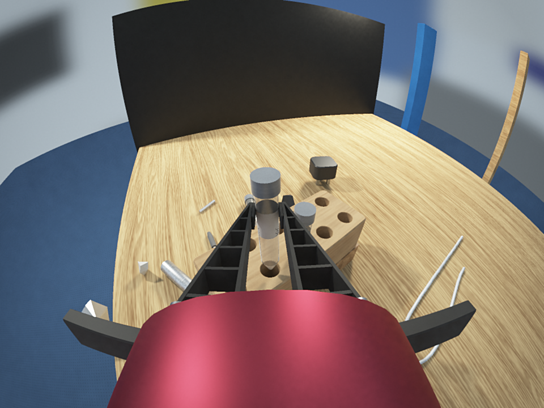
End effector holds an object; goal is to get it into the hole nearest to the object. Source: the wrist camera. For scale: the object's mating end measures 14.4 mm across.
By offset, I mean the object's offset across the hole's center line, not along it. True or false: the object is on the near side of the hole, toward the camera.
True

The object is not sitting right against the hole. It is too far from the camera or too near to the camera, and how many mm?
Too near to the camera, by 3.3 mm.

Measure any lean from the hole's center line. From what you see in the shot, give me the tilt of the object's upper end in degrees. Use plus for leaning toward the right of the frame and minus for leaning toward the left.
-2°

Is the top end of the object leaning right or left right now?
Left
